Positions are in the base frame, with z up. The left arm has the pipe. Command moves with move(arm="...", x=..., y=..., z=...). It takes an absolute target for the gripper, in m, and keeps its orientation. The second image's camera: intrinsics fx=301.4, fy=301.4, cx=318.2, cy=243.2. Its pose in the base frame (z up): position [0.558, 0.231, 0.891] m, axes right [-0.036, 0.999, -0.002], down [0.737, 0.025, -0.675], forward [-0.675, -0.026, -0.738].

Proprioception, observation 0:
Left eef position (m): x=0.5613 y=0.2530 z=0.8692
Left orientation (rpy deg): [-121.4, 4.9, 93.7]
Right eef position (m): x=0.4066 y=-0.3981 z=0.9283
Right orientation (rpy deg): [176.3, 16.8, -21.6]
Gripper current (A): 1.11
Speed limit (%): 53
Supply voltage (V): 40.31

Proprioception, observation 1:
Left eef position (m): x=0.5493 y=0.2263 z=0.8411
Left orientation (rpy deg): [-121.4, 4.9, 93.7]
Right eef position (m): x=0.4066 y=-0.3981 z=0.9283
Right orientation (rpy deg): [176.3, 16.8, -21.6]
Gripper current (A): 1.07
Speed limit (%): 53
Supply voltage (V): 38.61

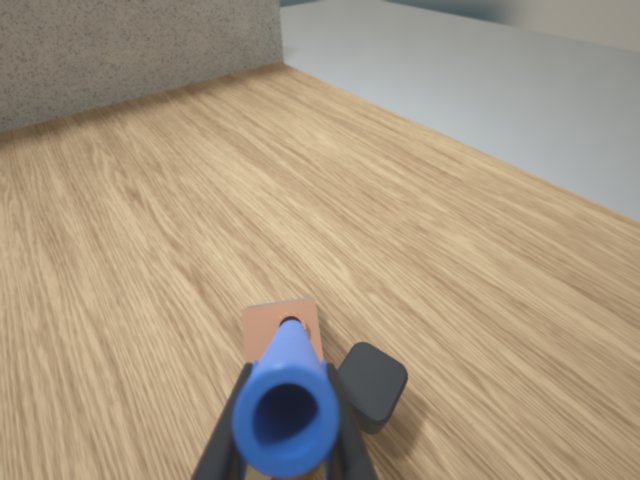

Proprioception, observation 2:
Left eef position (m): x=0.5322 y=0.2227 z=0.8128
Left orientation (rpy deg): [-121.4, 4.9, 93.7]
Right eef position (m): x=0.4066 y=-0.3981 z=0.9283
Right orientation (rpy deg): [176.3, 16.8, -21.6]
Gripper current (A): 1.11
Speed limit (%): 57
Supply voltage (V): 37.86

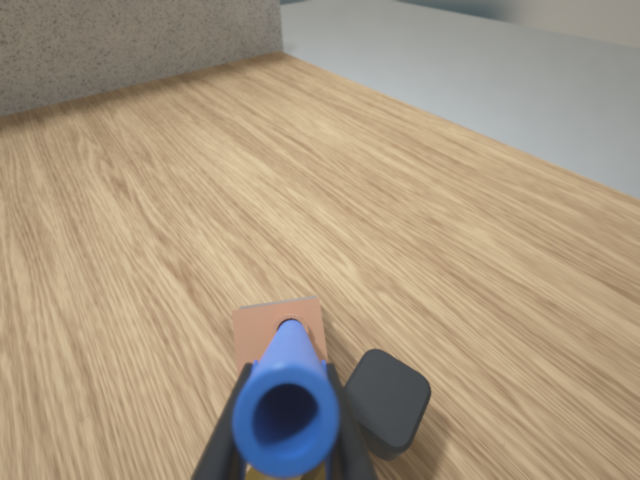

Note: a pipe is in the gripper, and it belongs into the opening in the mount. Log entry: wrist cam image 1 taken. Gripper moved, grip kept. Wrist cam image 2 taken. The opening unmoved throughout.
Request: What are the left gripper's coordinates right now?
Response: x=0.5322 y=0.2227 z=0.8128
